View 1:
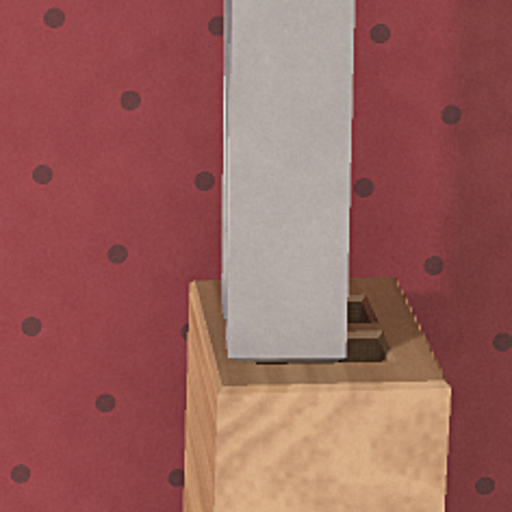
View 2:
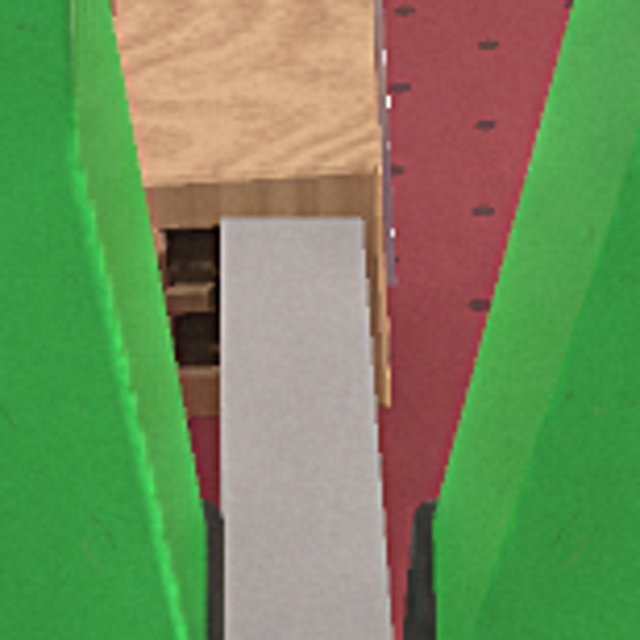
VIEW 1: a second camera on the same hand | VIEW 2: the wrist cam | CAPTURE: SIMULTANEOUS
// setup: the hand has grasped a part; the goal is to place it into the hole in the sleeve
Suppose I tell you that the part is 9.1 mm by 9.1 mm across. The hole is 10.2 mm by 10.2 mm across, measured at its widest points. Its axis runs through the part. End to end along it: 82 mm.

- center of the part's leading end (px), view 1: (281, 336)
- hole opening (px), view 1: (313, 328)
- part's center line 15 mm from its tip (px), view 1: (284, 157)
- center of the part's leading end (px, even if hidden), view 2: (290, 276)
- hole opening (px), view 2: (248, 299)
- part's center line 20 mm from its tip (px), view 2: (296, 439)
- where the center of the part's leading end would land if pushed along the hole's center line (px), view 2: (290, 274)
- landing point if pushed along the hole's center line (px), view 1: (281, 338)

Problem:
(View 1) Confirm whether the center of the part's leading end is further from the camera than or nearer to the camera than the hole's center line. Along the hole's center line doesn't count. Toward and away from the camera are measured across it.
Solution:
nearer

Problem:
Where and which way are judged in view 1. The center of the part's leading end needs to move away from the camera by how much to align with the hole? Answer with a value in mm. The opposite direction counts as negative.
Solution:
2.1

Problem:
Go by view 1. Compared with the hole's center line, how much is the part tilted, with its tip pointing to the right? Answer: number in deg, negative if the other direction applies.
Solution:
1

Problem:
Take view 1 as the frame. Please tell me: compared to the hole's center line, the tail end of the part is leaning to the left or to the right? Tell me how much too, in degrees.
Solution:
1° left

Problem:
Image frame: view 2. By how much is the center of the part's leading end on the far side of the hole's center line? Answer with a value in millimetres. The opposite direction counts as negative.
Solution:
-1.8

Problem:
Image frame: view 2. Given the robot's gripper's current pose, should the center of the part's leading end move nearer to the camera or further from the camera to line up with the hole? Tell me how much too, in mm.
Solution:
1.8 mm further
